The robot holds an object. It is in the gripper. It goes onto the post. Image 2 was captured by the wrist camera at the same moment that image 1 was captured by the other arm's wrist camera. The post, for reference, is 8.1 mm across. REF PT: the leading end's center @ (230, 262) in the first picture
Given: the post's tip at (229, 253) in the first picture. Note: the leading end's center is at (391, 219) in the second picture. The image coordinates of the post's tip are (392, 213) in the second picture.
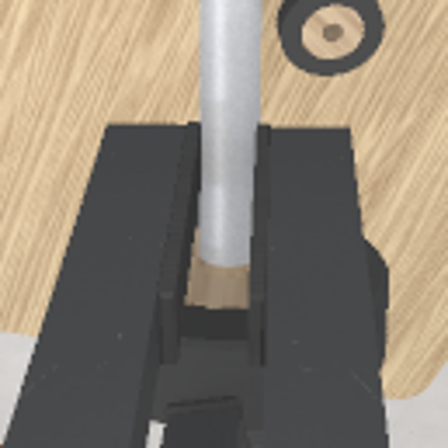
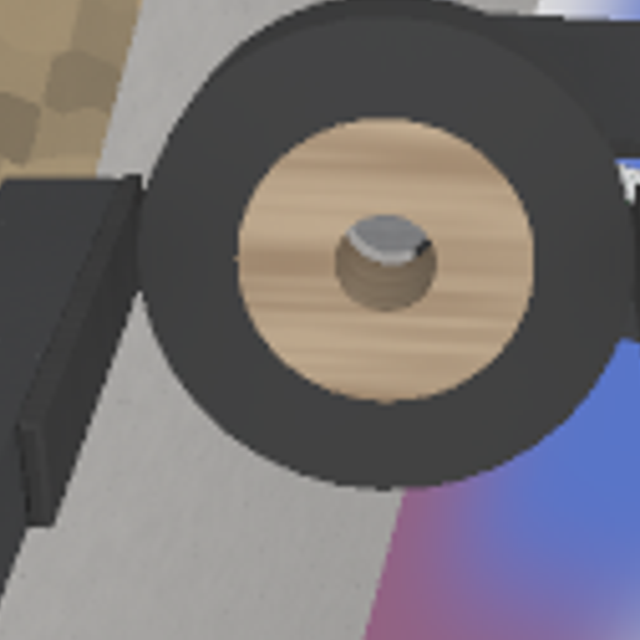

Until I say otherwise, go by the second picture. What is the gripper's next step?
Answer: It's lined up and straight, so slide it straight on.
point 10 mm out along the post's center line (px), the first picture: (229, 318)
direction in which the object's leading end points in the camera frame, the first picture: [0.01, -0.96, -0.27]
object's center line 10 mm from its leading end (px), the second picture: (386, 255)
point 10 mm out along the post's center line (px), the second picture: (387, 249)
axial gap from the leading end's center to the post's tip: 1 mm
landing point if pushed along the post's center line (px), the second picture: (392, 214)
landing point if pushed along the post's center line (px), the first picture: (230, 253)
